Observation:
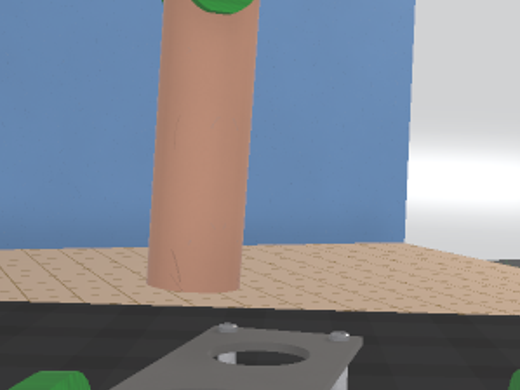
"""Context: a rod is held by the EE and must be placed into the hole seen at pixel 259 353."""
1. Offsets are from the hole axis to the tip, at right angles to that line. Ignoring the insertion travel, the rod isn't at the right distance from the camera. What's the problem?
It's too far from the camera.

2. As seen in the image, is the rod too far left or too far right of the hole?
Too far left

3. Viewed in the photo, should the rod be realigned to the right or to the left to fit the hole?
Right

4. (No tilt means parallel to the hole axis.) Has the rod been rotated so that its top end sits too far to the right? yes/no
yes

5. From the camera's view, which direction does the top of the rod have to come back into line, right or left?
Left
